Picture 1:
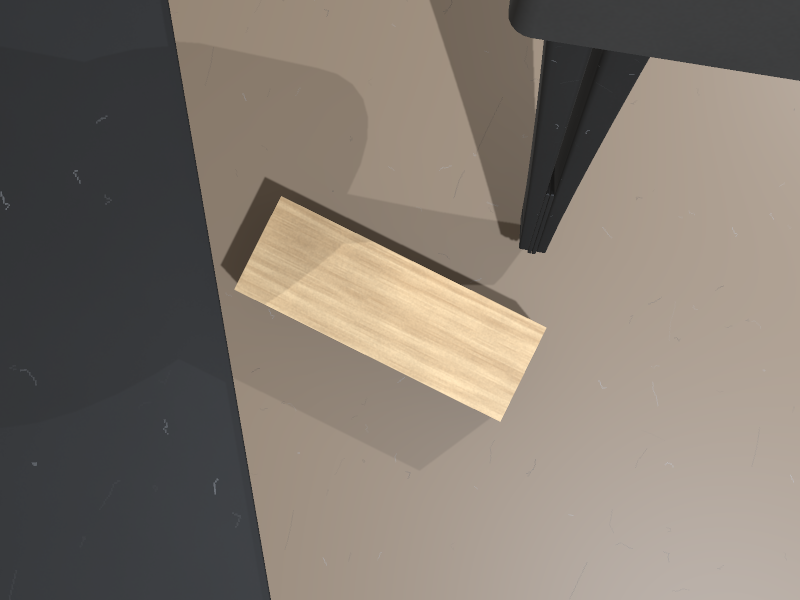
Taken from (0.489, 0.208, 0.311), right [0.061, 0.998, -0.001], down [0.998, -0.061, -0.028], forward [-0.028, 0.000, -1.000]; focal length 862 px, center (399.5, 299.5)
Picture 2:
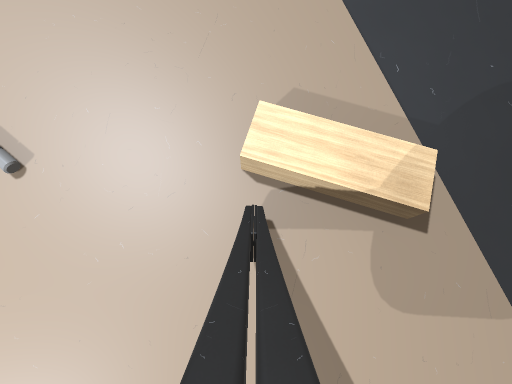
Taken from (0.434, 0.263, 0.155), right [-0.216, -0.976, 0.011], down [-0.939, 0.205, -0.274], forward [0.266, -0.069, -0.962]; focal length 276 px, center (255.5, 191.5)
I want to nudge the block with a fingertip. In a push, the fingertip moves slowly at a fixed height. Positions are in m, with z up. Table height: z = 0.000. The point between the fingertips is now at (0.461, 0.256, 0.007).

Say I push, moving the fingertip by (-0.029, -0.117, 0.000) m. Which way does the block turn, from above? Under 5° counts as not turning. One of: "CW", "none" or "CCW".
none

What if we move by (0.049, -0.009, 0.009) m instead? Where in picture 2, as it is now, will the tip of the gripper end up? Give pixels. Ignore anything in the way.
(251, 126)
